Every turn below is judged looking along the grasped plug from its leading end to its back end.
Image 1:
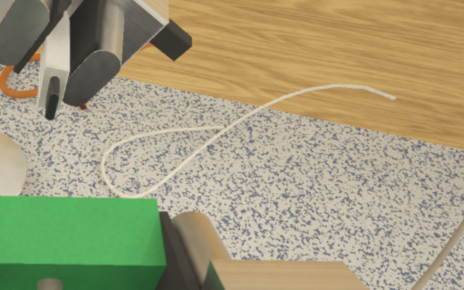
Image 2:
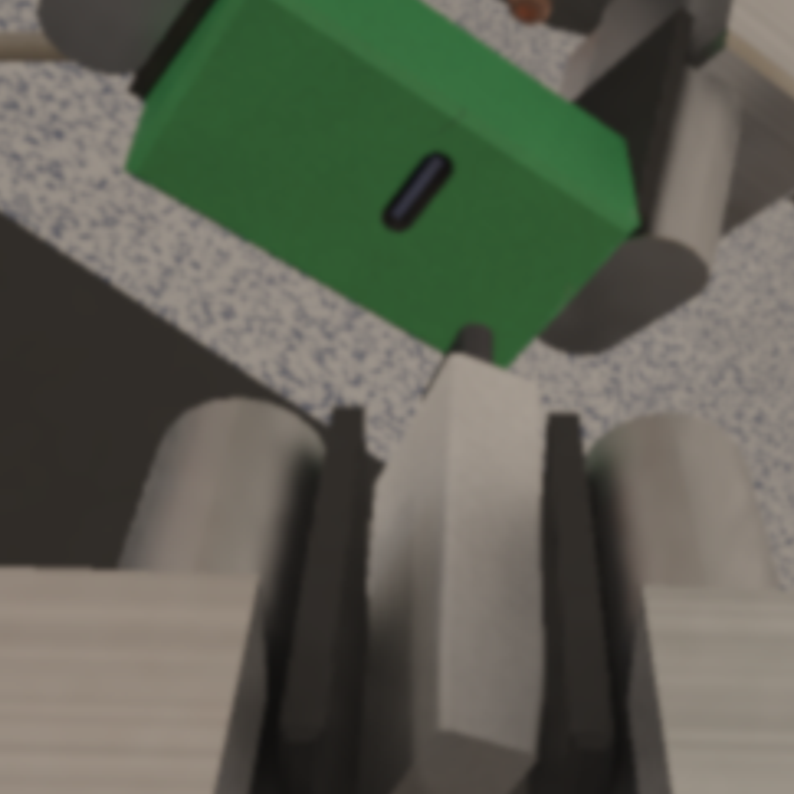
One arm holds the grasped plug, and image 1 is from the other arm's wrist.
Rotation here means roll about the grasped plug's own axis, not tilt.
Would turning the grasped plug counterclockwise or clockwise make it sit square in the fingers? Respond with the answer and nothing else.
Clockwise
